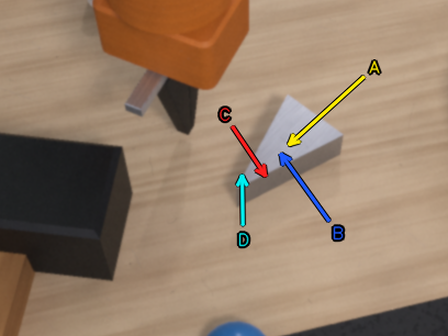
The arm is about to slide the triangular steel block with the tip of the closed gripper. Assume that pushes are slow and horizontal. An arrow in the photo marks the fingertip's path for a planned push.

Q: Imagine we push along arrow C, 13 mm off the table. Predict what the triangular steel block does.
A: It slides, and turns counterclockwise by about 25° (seen from above).
